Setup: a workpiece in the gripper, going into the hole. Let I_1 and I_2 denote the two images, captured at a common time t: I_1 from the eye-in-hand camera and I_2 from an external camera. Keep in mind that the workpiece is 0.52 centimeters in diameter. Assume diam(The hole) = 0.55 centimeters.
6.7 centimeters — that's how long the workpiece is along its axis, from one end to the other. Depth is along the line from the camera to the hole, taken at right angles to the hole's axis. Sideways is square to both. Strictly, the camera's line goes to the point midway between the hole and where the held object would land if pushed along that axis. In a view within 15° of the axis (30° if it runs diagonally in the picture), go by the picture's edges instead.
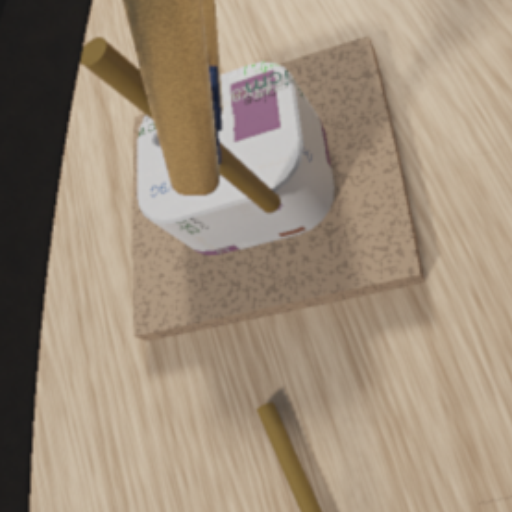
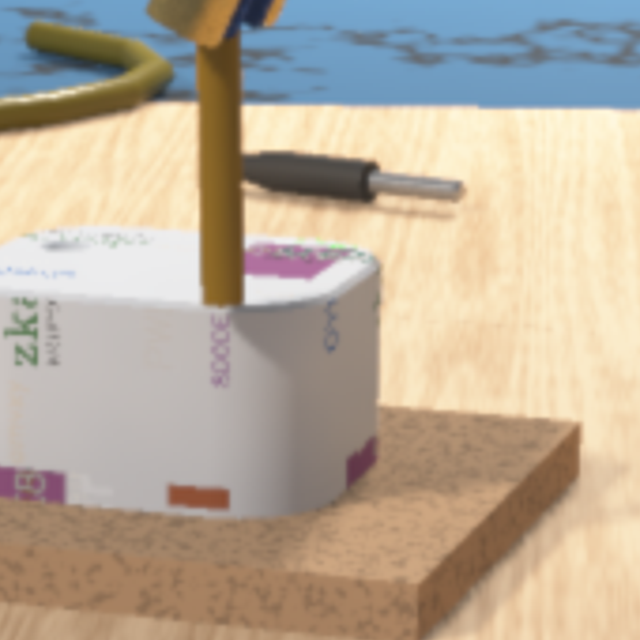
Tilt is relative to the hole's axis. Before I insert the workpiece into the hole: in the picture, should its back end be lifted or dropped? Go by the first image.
Lifted
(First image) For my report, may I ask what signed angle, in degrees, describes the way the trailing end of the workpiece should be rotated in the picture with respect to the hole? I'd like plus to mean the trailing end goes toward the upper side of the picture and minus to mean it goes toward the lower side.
+2°
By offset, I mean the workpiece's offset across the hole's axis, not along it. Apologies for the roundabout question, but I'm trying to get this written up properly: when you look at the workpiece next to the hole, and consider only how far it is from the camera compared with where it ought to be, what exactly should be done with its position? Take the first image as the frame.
Move it farther from the camera
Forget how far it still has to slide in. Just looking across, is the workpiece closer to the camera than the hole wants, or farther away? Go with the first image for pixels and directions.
closer
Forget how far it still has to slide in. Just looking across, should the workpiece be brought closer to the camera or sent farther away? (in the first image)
farther away
